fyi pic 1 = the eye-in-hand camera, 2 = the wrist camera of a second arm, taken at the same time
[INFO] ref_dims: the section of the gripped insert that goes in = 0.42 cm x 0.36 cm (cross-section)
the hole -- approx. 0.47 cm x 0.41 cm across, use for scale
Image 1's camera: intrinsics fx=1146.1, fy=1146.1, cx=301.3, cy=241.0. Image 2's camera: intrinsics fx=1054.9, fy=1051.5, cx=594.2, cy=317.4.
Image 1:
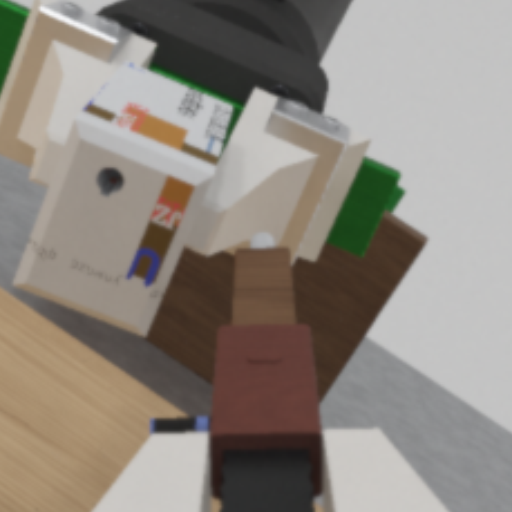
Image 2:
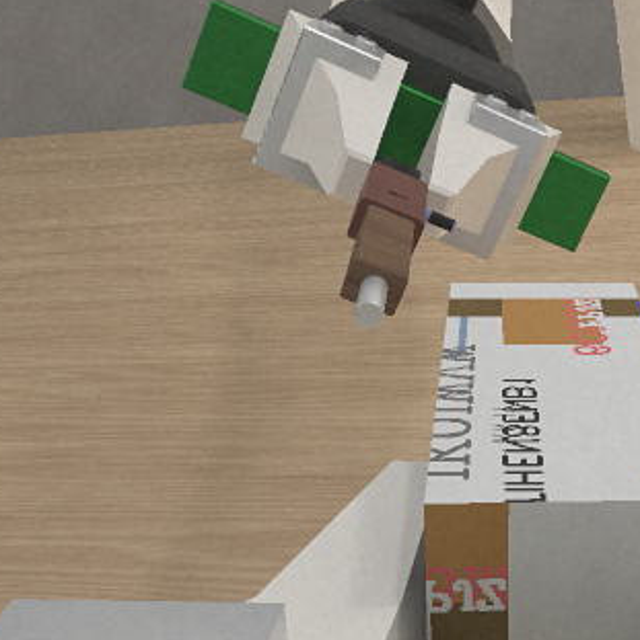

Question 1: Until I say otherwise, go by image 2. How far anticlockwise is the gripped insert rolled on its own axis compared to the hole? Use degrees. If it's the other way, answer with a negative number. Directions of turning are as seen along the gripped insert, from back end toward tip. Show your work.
Across its tip, its midline runs from (355, 310) to (382, 320)
Matched to the hole, that would run from (354, 315) to (383, 315)
So it's rolled about 24° anticlockwise
Answer: 24

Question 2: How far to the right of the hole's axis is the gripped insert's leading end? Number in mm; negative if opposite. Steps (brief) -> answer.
Tip at (368, 315), hole at (564, 325)
Gap along the axis ≈ 1.9 mm
Pushed straight in, it lands at (366, 320)
Its miss has a component of 197.2 px to the left
Scale that way ≈ 8.06 px/mm
Offset = 197.2 / 8.06 = 24.5 mm
Answer: -24.5

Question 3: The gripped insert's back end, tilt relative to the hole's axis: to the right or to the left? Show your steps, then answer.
Tip at (368, 315)
50 mm back along its center line: (389, 211)
If it were straight, that would be at (401, 212)
The difference has a component of 12.2 px to the left
At about 5.99 px/mm, that's 12.2 / 5.99 = 2.0 mm
Its back end leans asin(2.0 / 50) = 2° that way, so its tip points to the right
Answer: Left

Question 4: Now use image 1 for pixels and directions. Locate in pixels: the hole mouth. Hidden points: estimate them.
(110, 180)

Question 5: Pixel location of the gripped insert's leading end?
(262, 243)

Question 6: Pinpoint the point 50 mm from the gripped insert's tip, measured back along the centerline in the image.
(265, 393)

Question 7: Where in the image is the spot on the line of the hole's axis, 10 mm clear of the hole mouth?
(98, 199)

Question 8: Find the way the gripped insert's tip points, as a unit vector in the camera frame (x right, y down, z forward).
[-0.04, -0.33, 0.94]

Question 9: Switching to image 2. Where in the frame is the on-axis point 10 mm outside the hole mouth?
(559, 298)

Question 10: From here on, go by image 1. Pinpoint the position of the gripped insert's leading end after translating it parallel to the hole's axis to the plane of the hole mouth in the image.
(262, 239)

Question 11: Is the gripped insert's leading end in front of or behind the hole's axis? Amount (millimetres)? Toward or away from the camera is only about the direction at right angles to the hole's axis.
Behind, 1.3 mm

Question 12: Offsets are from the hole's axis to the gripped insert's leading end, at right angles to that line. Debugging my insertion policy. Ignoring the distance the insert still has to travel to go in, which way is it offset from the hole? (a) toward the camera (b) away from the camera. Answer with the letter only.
b

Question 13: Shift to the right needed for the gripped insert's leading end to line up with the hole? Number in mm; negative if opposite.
-24.5
